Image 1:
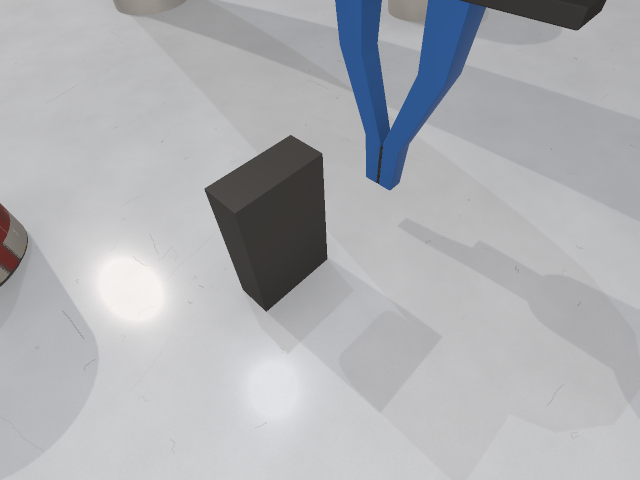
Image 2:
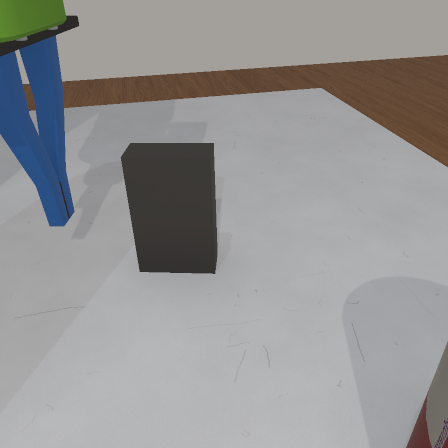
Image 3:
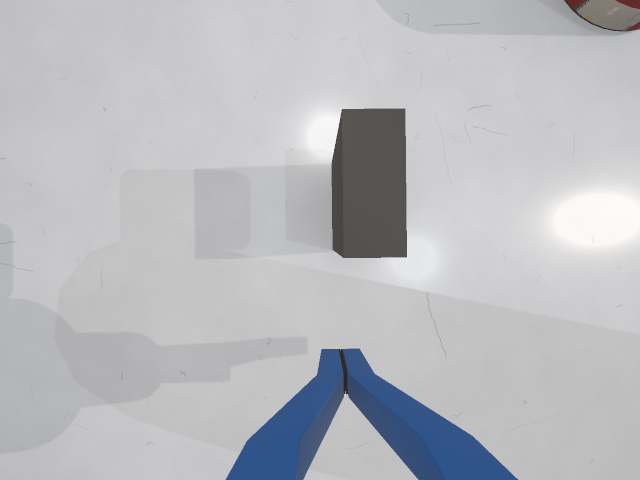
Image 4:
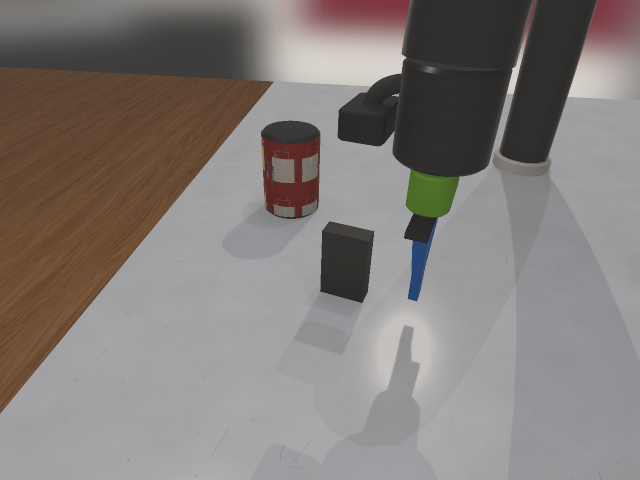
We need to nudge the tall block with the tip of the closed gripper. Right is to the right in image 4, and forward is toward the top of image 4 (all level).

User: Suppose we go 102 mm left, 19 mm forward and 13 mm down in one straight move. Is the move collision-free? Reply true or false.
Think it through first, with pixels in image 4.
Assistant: Path of the gripper's tip: (414, 294) to (306, 290)
Height above the table: 26 mm to 13 mm
After 45 mm, a finger hits the tall block at (369, 239).
Answer: false
